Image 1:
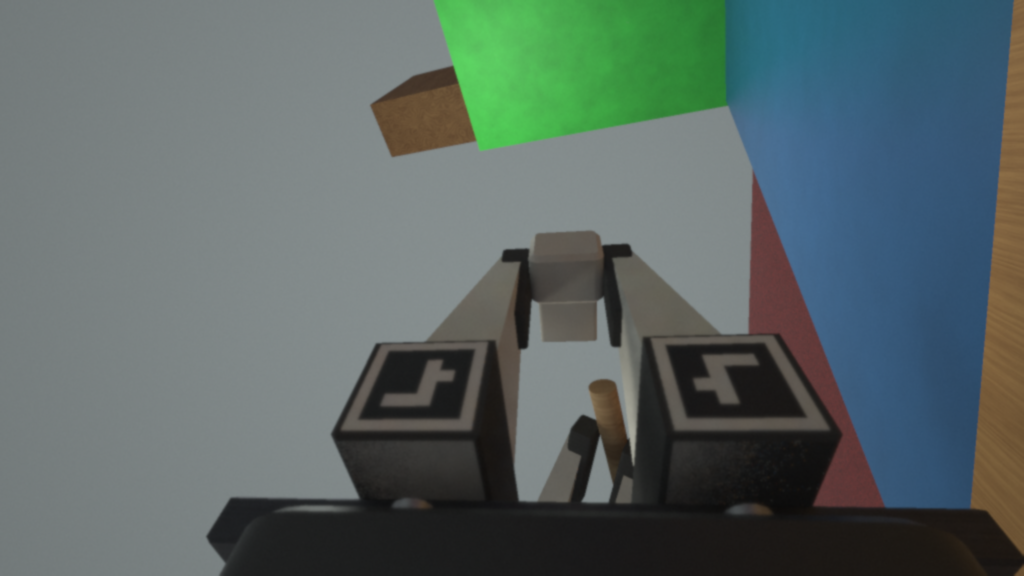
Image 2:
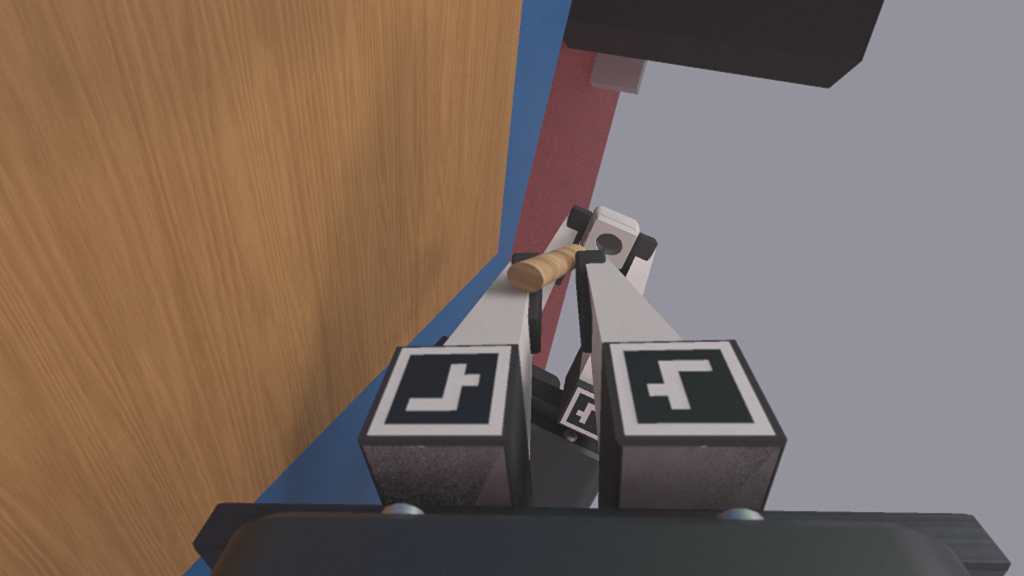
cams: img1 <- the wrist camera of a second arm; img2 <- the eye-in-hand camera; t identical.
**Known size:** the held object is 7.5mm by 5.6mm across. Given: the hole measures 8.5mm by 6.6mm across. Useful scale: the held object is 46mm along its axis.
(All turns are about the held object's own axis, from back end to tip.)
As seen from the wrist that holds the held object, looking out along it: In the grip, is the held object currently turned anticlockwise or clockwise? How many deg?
clockwise, 20°
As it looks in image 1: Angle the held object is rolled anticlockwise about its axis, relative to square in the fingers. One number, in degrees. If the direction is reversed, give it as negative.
20
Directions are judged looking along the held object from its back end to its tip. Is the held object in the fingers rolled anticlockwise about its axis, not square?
no
